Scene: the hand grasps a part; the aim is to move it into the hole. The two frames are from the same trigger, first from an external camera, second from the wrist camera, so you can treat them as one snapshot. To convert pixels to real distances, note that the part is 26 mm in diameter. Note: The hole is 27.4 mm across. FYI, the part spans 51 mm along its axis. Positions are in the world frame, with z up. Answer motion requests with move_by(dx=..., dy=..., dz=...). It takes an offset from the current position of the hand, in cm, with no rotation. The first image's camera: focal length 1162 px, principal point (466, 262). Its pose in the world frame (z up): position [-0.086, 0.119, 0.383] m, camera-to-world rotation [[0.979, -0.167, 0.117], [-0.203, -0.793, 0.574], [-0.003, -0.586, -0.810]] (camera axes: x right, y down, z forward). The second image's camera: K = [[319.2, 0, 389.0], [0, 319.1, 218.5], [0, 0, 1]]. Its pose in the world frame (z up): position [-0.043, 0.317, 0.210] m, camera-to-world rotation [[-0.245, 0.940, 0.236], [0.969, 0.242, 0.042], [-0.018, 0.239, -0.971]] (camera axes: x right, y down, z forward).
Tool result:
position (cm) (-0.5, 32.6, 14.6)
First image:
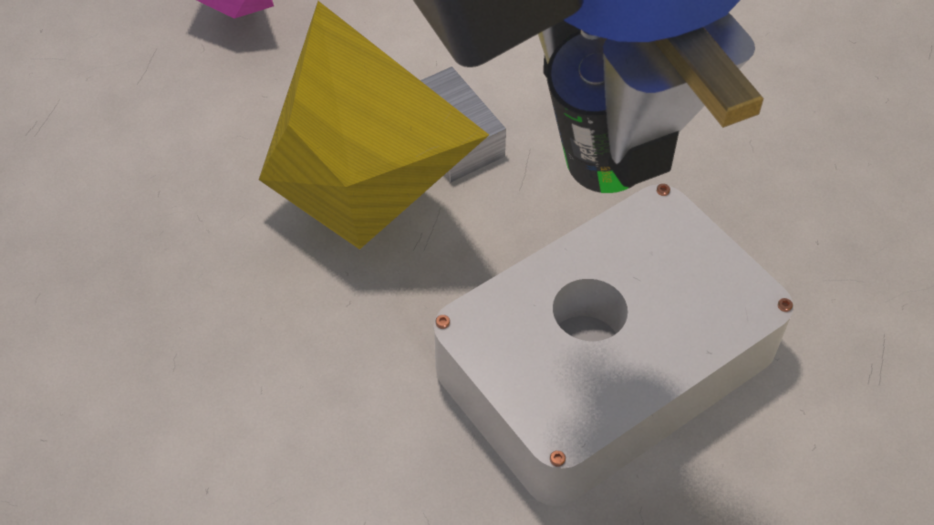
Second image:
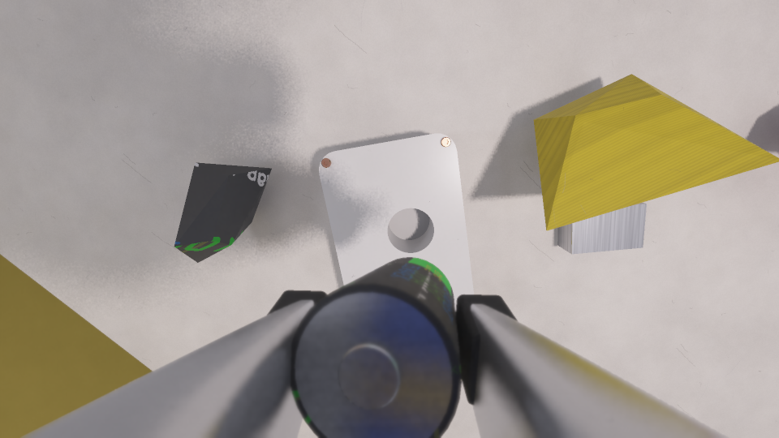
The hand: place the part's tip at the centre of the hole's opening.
move_by(dx=0.4, dy=0.6, dz=-9.3)
